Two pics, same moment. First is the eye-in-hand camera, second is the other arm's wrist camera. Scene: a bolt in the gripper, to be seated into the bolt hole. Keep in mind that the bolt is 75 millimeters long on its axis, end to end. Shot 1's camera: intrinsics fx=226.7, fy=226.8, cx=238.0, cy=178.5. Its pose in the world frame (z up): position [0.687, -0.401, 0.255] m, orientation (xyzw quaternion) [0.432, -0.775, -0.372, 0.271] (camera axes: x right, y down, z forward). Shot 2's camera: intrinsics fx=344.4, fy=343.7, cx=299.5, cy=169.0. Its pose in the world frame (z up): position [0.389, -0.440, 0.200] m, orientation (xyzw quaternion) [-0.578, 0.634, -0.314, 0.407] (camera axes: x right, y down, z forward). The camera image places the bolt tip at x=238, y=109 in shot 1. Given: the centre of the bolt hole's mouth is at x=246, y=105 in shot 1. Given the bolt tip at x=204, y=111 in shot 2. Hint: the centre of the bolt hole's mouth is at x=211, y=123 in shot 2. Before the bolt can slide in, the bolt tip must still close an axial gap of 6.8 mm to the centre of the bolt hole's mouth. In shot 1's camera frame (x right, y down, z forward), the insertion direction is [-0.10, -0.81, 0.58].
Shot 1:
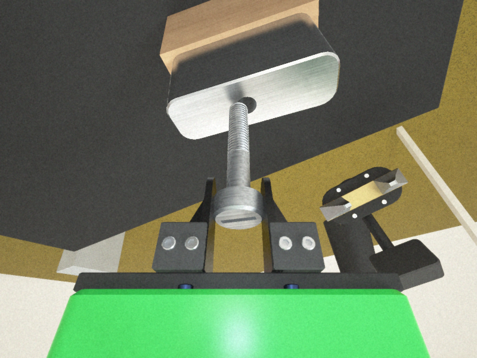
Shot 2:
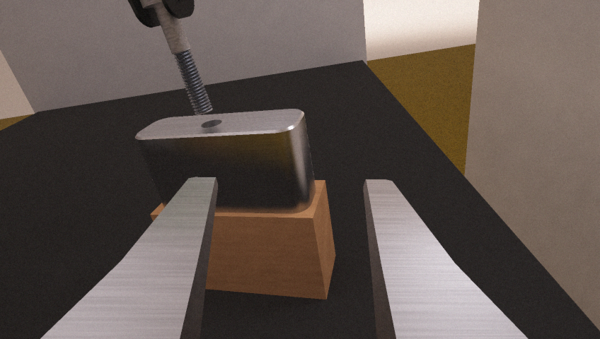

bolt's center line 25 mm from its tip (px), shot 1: x=238, y=138
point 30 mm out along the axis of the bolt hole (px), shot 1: x=252, y=138
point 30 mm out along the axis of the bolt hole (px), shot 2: x=197, y=77
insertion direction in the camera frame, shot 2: [0.15, 0.87, 0.47]
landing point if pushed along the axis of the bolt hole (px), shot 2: x=207, y=121
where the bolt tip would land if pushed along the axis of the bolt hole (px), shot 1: x=237, y=103
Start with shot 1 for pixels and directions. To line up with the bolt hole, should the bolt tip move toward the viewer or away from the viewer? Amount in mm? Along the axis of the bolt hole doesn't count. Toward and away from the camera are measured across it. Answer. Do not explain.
away, 3.4 mm
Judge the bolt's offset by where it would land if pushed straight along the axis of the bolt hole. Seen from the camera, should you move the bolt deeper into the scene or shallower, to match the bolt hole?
Deeper
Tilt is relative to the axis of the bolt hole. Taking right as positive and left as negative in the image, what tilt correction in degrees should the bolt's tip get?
-6°
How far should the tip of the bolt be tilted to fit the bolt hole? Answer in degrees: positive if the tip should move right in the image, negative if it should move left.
-6°
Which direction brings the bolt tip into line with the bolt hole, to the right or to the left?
right
